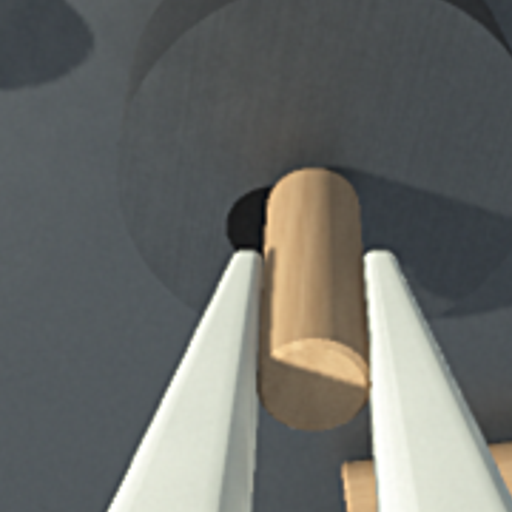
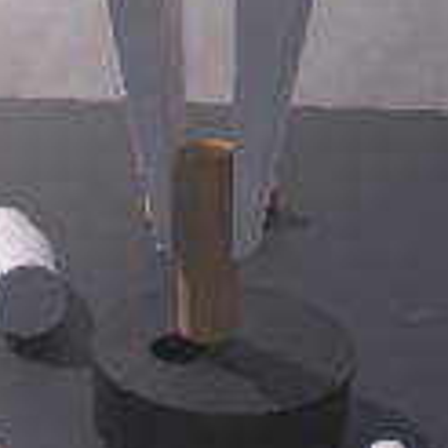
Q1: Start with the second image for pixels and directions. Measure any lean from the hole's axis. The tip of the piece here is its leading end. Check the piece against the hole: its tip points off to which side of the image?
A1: Right
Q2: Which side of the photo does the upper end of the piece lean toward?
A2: The left.
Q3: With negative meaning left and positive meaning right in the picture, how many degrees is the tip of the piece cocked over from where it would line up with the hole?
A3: 3°
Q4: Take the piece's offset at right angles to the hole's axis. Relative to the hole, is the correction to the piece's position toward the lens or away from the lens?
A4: Toward the lens
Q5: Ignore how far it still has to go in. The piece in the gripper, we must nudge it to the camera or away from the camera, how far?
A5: To the camera, 3.0 mm.
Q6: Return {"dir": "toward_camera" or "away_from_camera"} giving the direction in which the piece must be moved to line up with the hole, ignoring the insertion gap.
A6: {"dir": "toward_camera"}
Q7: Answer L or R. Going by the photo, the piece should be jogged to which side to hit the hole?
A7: L
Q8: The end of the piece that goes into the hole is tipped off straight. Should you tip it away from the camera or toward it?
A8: away
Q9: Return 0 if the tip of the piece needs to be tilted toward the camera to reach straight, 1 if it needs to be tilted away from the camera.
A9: 1
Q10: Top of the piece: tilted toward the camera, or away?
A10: Away
